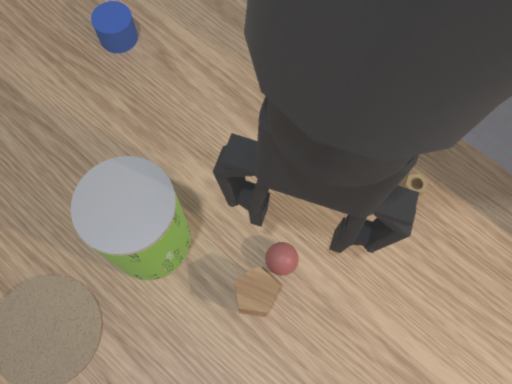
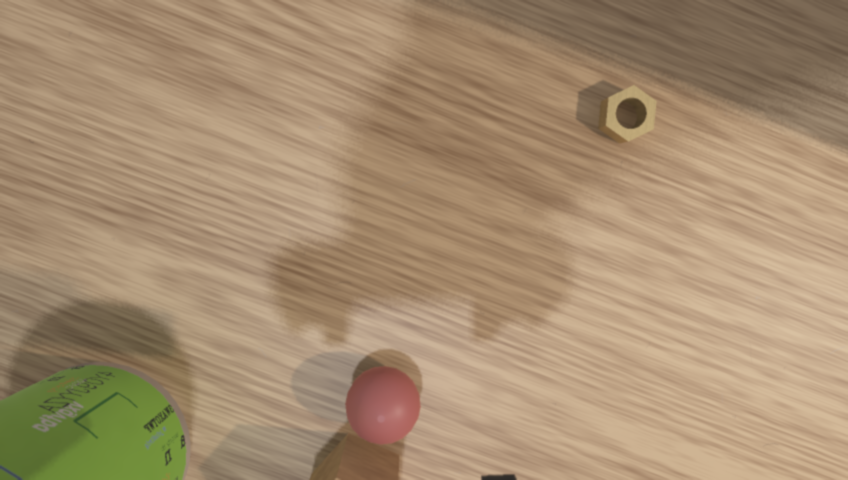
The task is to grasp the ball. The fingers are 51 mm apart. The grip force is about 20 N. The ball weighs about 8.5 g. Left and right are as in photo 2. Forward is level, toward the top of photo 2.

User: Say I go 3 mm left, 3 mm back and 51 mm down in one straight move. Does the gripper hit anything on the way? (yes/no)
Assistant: no
